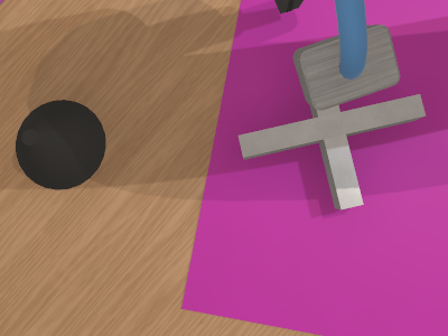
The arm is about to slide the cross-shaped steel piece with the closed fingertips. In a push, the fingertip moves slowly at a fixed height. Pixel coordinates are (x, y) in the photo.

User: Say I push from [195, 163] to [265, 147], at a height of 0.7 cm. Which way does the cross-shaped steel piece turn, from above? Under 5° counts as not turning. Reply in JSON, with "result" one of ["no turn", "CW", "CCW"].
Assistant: {"result": "no turn"}
